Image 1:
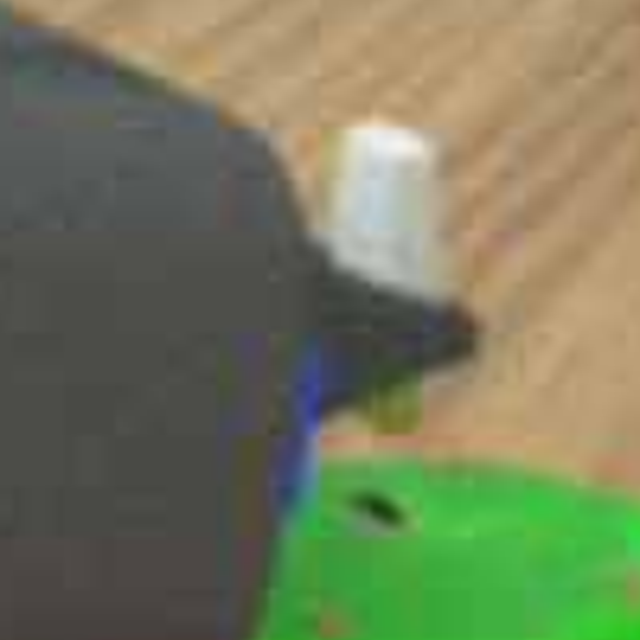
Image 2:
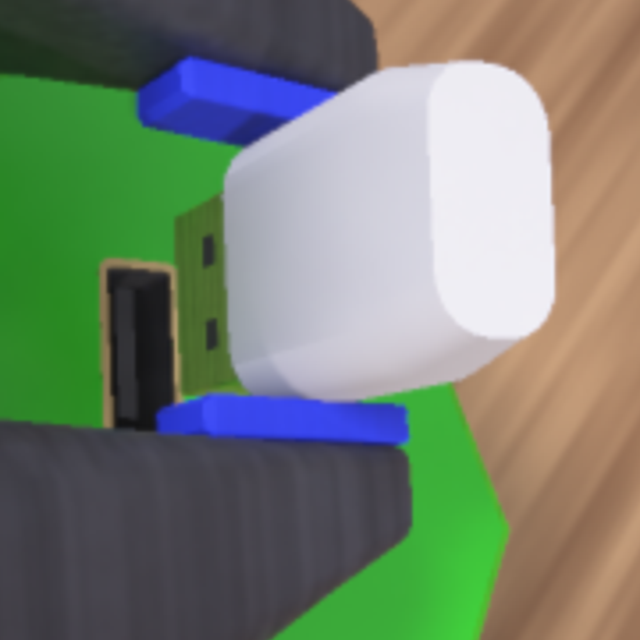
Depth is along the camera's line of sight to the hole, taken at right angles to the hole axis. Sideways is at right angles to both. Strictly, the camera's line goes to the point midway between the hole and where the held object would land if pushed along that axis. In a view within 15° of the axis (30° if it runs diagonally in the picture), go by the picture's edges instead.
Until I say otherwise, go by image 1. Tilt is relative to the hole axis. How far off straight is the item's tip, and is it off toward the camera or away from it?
2°, away from the camera

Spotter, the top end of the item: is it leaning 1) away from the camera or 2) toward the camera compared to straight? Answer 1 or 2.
2

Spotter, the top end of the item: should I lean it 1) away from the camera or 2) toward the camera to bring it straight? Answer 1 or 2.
1

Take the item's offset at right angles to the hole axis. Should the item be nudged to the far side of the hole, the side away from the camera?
No

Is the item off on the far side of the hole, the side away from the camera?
Yes

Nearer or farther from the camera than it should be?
farther
